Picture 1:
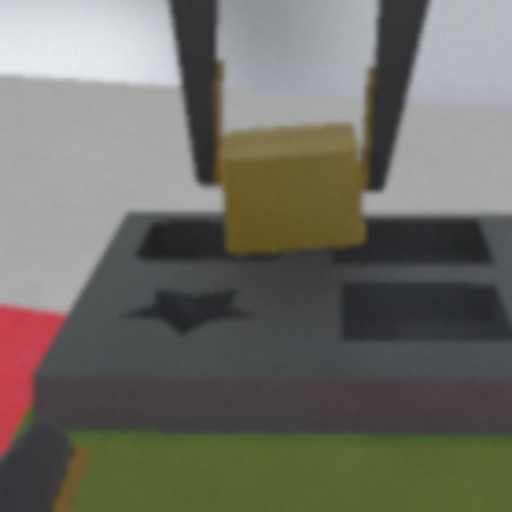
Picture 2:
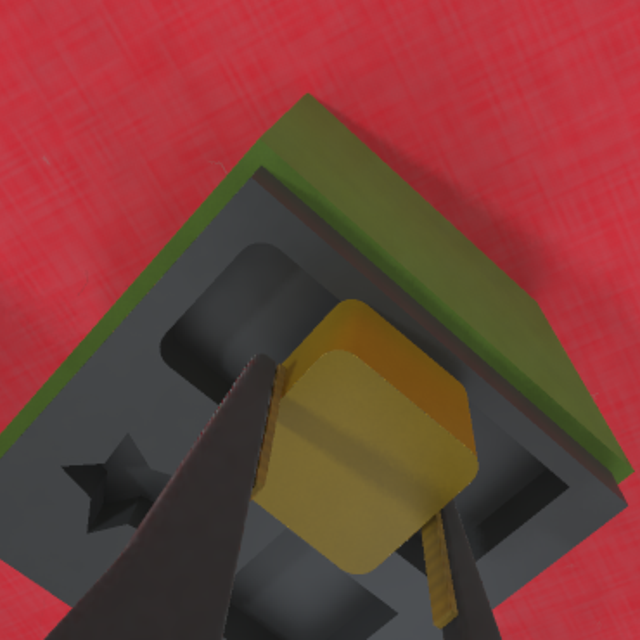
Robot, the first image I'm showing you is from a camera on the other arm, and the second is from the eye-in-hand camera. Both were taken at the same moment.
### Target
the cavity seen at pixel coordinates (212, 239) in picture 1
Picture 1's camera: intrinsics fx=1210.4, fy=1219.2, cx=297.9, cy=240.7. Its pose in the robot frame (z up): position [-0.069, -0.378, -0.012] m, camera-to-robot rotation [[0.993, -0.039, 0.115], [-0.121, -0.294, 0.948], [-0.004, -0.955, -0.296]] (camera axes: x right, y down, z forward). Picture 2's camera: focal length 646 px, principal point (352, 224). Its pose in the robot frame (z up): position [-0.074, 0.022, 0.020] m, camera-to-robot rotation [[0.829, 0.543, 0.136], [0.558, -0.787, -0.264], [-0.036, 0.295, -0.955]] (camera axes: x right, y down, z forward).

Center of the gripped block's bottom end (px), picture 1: (295, 229)
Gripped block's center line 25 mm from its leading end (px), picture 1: (288, 143)
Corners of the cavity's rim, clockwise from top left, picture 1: (152, 219), (285, 220), (280, 262), (131, 261)
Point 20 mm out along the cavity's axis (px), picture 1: (211, 170)
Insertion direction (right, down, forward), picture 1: [0.00, 0.96, 0.30]
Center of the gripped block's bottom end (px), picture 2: (359, 399)
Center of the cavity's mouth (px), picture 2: (269, 348)
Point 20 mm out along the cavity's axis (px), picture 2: (253, 395)
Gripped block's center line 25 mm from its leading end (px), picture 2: (349, 464)
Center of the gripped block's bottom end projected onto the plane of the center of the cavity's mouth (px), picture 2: (359, 395)
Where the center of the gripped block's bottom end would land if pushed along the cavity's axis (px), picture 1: (295, 234)

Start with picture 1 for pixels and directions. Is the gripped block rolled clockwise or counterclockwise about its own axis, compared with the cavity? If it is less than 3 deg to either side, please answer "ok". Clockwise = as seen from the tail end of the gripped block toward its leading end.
ok

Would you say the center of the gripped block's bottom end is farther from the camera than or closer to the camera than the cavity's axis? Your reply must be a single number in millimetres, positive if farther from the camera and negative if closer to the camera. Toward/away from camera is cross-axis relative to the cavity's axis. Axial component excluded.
4

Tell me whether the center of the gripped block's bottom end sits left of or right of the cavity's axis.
Right

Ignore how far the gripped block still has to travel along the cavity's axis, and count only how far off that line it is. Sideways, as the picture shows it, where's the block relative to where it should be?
Too far right

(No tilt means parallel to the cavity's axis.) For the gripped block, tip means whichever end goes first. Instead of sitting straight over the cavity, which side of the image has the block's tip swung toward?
Right
